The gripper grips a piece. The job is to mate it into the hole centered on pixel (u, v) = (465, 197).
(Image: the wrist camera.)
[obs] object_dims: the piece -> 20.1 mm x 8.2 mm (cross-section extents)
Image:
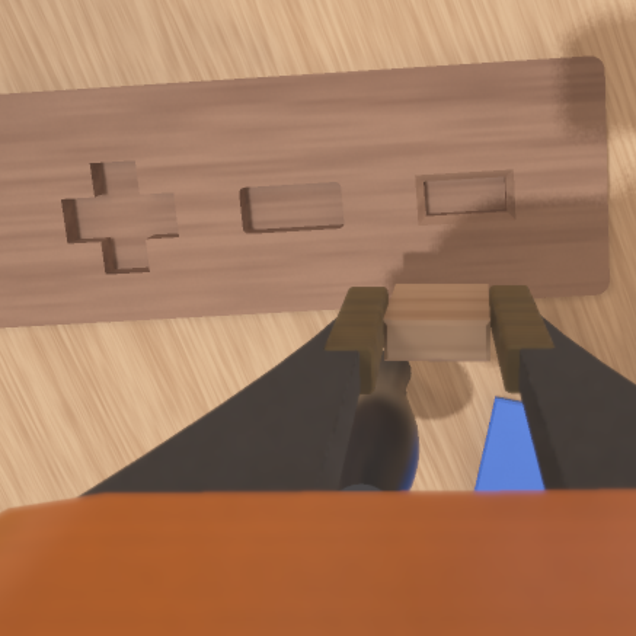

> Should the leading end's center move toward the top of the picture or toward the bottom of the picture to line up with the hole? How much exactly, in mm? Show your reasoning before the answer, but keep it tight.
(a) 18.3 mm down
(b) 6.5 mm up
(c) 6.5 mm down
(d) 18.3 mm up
Leading end at [442, 300], hole at [465, 197]
Gap along the axis ≈ 29.3 mm
Pushed straight in, it lands at [442, 267]
Its miss has a component of 69.7 px toward the bottom of the picture
Scale that way ≈ 3.81 px/mm
Offset = 69.7 / 3.81 = 18.3 mm
Answer: d

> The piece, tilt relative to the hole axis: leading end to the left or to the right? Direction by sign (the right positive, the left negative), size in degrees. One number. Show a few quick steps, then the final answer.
Leading end at [442, 300]
20 mm back along its center line: [437, 332]
If it were straight, that would be at [441, 331]
The difference has a component of 4.0 px to the left
At about 5.16 px/mm, that's 4.0 / 5.16 = 0.8 mm
Its tail end leans asin(0.8 / 20) = 2° that way, so its leading end points to the right
Answer: 2

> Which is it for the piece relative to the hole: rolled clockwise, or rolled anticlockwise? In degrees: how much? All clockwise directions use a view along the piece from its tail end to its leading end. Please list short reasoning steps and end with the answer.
Across its leading end, its midline runs from [400, 300] to [484, 301]
Matched to the hole, that would run from [400, 302] to [484, 299]
So it's rolled about 3° clockwise
Answer: Clockwise, 3°

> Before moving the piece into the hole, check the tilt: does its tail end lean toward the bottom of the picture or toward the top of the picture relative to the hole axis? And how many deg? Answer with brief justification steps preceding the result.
Leading end at [442, 300]
20 mm back along its center line: [437, 332]
If it were straight, that would be at [441, 331]
The difference has a component of 1.5 px toward the bottom of the picture
At about 4.94 px/mm, that's 1.5 / 4.94 = 0.3 mm
Its tail end leans asin(0.3 / 20) = 1° that way, so its leading end points toward the top of the picture
Answer: Down, 1°

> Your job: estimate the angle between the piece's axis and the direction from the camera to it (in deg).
18°
